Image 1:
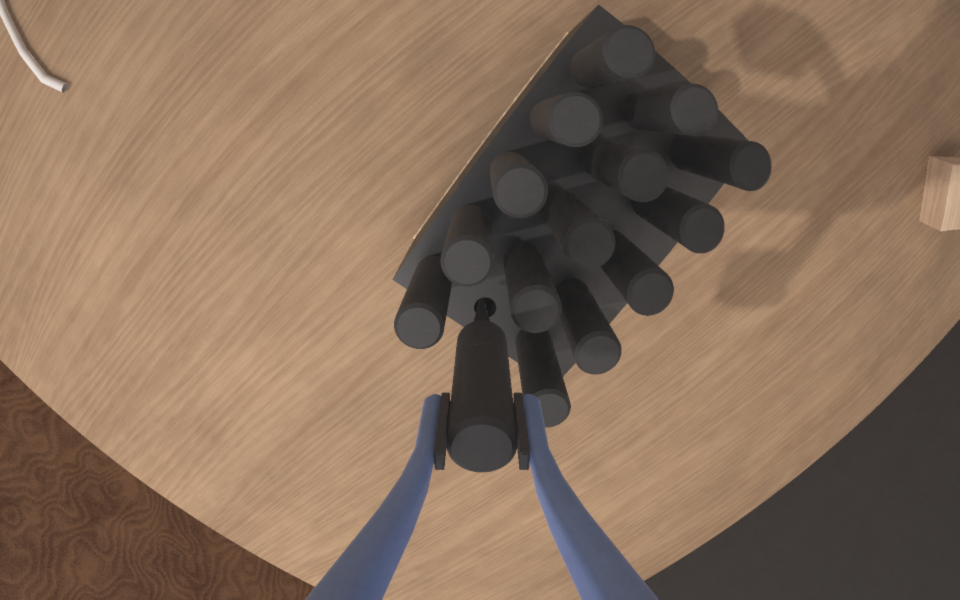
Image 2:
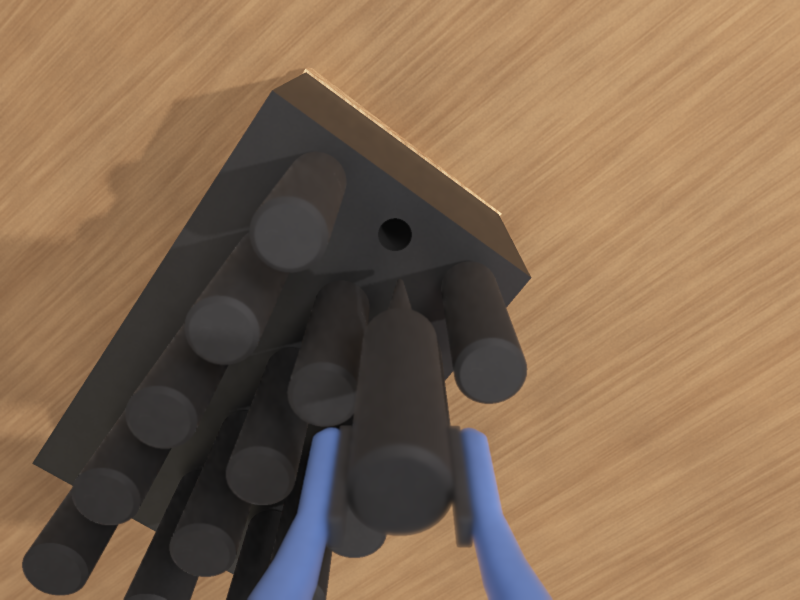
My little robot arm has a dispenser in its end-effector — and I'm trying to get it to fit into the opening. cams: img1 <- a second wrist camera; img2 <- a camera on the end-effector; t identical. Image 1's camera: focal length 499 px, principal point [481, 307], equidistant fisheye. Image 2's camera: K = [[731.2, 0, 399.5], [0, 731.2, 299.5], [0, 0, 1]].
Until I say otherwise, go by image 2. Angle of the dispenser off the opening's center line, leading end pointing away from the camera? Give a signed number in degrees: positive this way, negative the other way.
0.0
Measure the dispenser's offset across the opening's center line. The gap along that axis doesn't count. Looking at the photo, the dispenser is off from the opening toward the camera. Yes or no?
No
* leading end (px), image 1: [481, 299]
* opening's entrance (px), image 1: [485, 307]
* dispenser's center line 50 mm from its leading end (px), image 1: [481, 378]
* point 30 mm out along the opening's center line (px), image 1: [485, 345]
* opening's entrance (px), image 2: [395, 234]
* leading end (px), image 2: [399, 282]
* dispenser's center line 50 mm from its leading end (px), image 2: [399, 391]
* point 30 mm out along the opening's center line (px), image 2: [394, 277]
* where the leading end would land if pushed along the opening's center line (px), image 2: [399, 265]
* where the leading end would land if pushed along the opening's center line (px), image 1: [481, 287]
